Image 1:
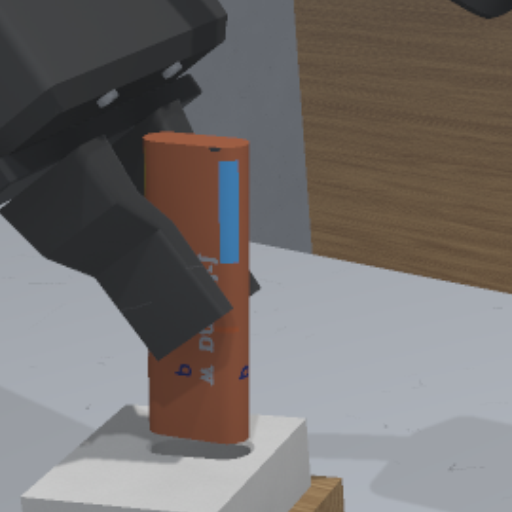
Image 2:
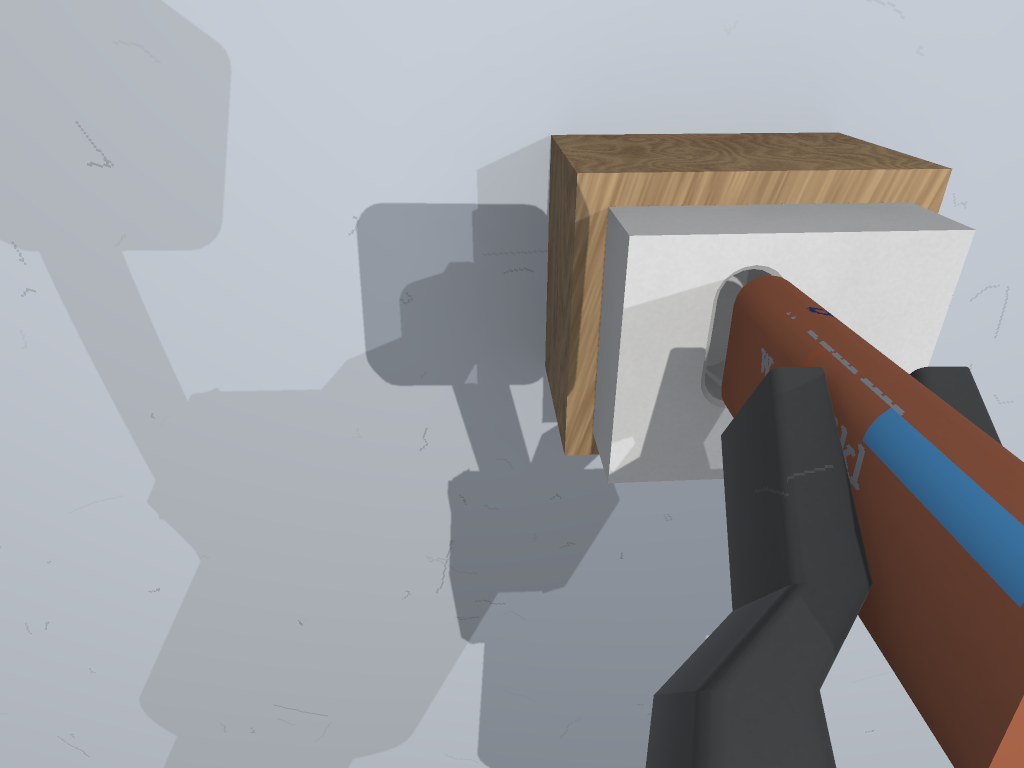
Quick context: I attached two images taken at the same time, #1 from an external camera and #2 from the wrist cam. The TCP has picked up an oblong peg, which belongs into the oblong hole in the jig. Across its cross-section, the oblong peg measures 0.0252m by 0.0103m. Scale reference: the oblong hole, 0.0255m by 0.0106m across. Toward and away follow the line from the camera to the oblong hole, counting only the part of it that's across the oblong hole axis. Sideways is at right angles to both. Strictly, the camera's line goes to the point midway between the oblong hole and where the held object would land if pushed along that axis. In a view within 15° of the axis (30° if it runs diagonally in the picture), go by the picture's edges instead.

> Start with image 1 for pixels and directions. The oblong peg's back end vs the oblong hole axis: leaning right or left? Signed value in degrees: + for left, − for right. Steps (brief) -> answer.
Tip at x=199, y=432
50 mm back along its center line: x=197, y=228
If it were straight, that would be at x=178, y=230
The difference has a component of 18.4 px right
At about 4.37 px/mm, that's 18.4 / 4.37 = 4.2 mm
Its back end leans asin(4.2 / 50) = 5° that way, so its tip points left
Answer: -5
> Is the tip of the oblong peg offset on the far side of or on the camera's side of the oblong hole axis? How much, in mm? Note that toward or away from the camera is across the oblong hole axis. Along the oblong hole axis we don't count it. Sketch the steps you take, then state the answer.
Image 1: tip at x=199, y=432, oblong hole at x=200, y=446
Image 2: tip at x=757, y=348, oblong hole at x=742, y=340
Let g be the gap along the axis, d the offset away from image 1's camera, and s the offset to the right in image 1
s ≈ 0.2 mm
In image 1 it looks 3.5 mm out along the axis: 0.92 g + 0.39 d = 3.5
In image 2 it looks 1.1 mm across the axis (right is positive): -0.96 d + 0.29 s = 1.1
Solving: g = 4.3 mm, d = -1.1 mm
Answer: Camera's side, 1.1 mm
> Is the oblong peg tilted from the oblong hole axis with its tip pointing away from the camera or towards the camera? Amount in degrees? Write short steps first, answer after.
Tip at x=199, y=432
50 mm back along its center line: x=197, y=228
If it were straight, that would be at x=178, y=230
The difference has a component of 1.6 px away from the camera
At about 1.27 px/mm, that's 1.6 / 1.27 = 1.3 mm
Its back end leans asin(1.3 / 50) = 1° that way, so its tip points towards the camera
Answer: Towards, 1 degree
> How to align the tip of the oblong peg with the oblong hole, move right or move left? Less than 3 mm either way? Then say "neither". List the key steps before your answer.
Tip at x=199, y=432, oblong hole at x=200, y=446
Gap along the axis ≈ 4.3 mm
Pushed straight in, it lands at x=200, y=448
Its miss has a component of 0.8 px right
Scale that way ≈ 4.17 px/mm
Offset = 0.8 / 4.17 = 0.2 mm
Answer: neither
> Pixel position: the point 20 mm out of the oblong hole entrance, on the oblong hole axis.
x=192, y=368
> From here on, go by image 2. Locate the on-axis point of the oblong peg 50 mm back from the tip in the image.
x=924, y=538
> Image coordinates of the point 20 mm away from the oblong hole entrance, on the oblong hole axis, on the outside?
x=791, y=399
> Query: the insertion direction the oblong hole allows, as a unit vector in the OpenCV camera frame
[-0.06, -0.49, 0.87]
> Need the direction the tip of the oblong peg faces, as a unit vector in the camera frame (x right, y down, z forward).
[-0.01, -0.44, 0.90]
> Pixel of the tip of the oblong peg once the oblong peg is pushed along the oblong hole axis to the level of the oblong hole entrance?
x=748, y=337
